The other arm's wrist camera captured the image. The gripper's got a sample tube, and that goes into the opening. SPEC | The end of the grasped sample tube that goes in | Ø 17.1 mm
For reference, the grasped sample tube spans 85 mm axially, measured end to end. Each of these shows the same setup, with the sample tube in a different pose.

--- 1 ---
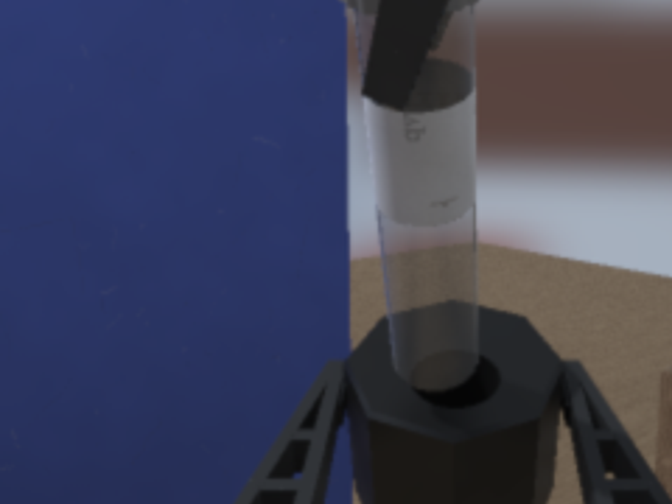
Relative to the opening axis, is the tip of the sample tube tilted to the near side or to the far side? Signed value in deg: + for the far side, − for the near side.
+10

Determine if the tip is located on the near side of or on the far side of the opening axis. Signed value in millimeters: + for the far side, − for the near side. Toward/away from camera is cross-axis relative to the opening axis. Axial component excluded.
-4

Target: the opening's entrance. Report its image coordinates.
(455, 377)

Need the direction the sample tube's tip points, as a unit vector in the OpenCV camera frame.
[0.03, 0.76, 0.64]

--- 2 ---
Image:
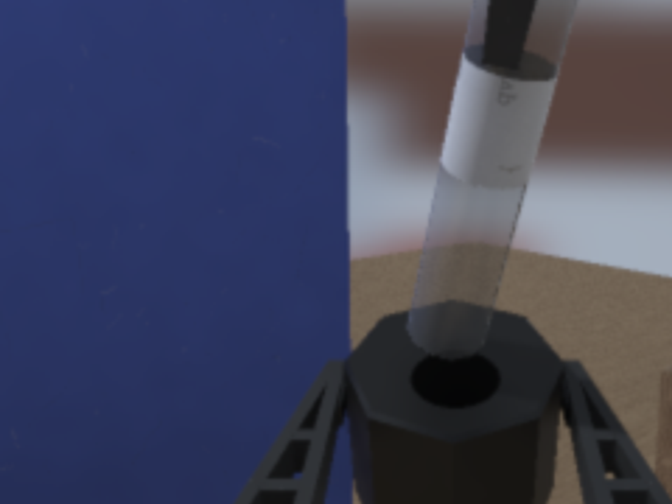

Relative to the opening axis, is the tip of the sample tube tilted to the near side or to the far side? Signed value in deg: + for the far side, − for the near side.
+3

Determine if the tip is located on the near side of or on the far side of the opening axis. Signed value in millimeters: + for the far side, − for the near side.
+8

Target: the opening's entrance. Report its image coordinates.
(455, 377)

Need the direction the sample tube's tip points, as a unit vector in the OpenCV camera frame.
[-0.19, 0.83, 0.53]

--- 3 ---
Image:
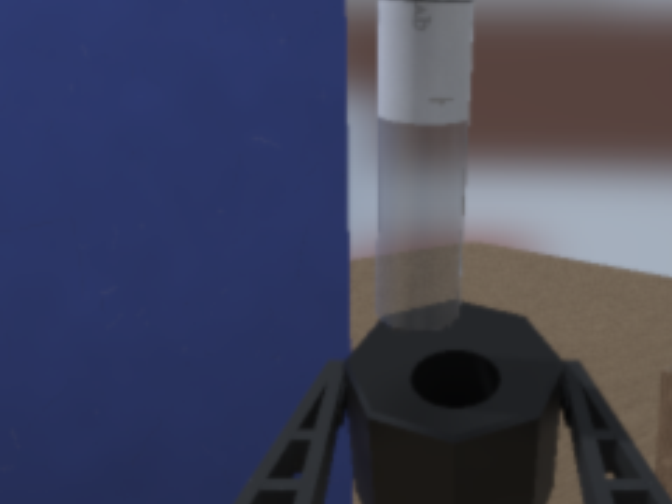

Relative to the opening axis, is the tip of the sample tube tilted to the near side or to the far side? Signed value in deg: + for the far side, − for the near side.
-10

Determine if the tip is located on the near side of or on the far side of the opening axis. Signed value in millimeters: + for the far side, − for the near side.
+3

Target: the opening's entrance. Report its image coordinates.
(455, 377)

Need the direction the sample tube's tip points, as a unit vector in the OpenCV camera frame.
[-0.04, 0.94, 0.34]

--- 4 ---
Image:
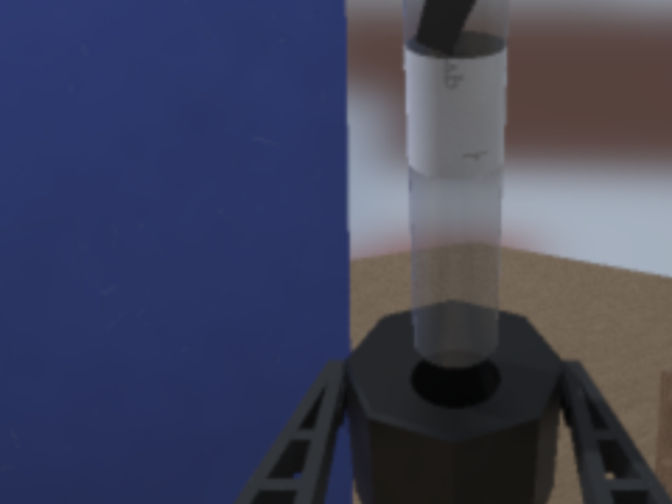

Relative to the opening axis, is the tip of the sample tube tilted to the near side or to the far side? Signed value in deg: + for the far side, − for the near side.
0

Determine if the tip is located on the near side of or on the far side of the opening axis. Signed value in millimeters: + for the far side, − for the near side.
0

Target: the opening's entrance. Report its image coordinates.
(455, 377)

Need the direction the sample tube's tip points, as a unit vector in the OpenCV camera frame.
[0.00, 0.87, 0.50]

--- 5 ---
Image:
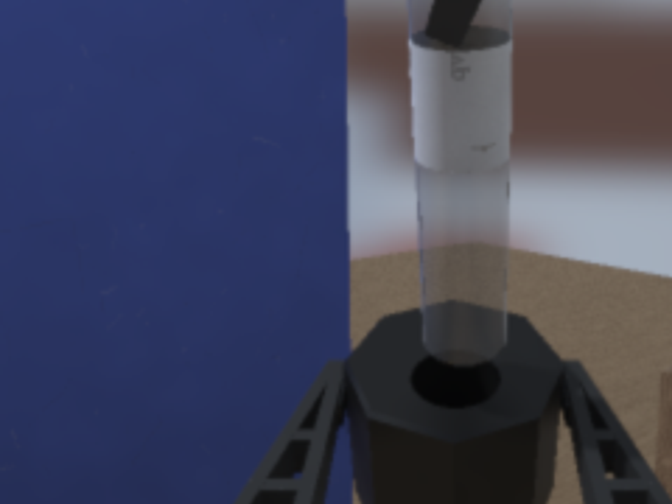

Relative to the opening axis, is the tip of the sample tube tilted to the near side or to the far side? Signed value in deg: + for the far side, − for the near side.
-1

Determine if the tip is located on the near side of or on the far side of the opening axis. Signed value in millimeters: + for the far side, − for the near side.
0

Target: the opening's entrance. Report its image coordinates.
(455, 377)

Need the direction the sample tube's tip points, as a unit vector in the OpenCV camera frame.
[0.02, 0.87, 0.48]

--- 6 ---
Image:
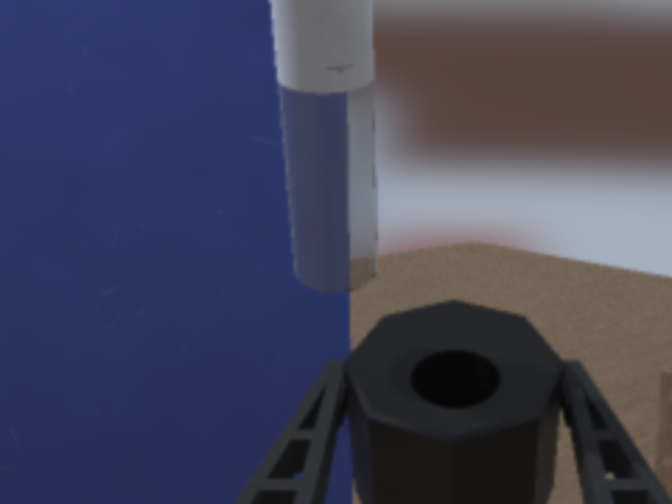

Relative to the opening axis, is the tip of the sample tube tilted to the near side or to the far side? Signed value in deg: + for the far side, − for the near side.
0

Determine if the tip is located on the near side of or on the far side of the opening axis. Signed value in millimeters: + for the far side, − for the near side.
+10

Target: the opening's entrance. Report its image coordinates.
(455, 377)

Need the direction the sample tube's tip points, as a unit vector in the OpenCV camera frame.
[-0.03, 0.86, 0.50]

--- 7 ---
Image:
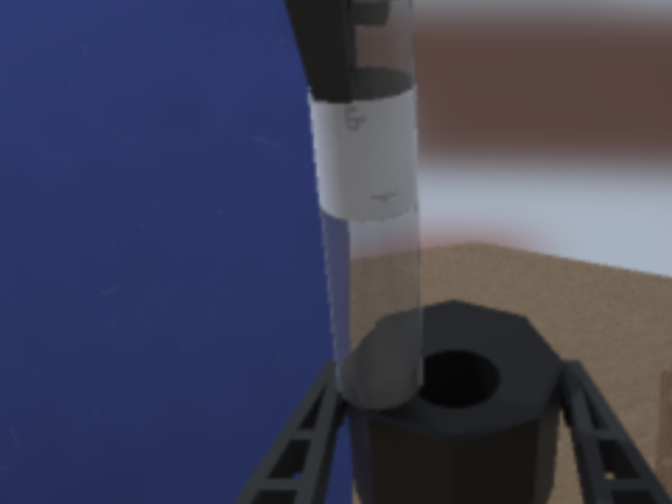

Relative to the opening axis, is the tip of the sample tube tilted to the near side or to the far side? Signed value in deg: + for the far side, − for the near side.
0

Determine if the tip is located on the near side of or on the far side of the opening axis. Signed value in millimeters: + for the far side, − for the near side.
-6

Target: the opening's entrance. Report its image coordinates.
(455, 377)

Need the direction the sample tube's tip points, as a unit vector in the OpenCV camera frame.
[0.00, 0.87, 0.50]

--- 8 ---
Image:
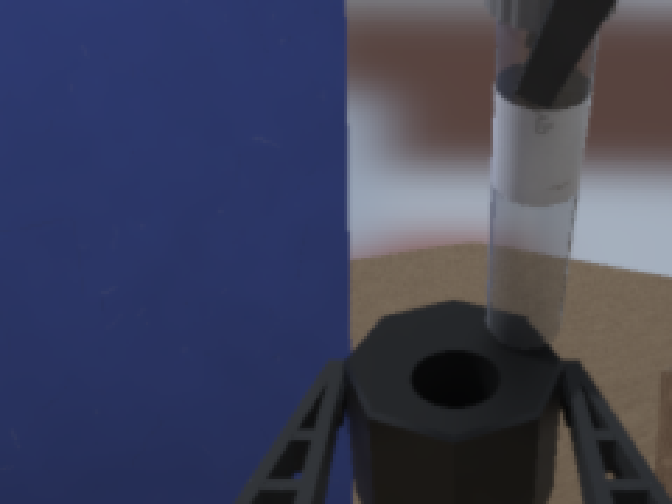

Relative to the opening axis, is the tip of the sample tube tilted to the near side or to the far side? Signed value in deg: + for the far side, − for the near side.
+12

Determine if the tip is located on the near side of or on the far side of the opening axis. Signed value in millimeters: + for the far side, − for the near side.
+18

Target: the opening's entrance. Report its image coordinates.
(455, 377)

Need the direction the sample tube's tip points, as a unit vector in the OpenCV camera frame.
[0.00, 0.74, 0.67]
